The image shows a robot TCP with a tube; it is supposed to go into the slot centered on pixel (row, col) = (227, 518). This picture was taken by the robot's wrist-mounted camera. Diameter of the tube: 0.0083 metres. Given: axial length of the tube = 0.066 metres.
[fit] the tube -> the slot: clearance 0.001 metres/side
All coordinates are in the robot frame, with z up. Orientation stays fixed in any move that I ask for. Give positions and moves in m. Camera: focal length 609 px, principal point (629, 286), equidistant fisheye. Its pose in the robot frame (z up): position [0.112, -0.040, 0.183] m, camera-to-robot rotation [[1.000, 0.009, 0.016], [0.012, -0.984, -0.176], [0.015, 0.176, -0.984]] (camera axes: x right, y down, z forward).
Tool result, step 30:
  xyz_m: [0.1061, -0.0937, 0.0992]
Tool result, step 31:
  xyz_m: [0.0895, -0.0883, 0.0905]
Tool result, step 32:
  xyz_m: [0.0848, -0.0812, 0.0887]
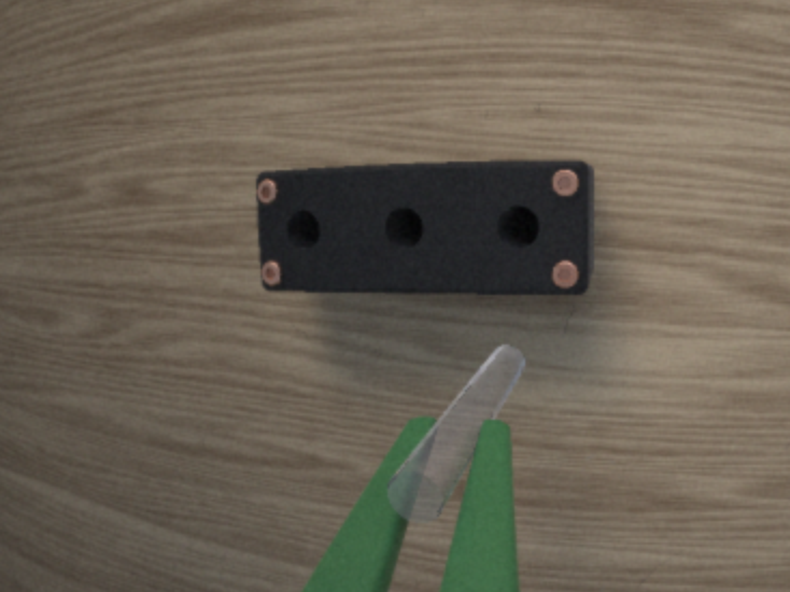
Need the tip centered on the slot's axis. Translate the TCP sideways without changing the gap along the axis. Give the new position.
[0.0866, -0.0503, 0.0887]
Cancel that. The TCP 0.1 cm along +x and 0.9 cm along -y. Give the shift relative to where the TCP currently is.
[0.0010, -0.0090, 0.0000]
